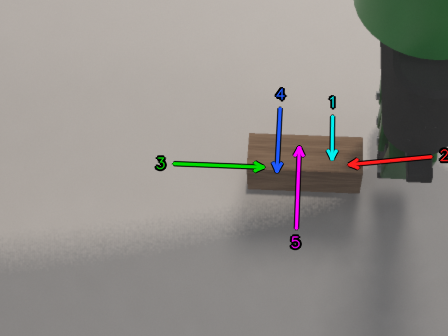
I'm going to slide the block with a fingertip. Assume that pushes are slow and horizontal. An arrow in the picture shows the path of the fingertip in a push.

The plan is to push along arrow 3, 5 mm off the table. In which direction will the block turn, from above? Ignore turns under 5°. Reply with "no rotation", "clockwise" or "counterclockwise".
no rotation
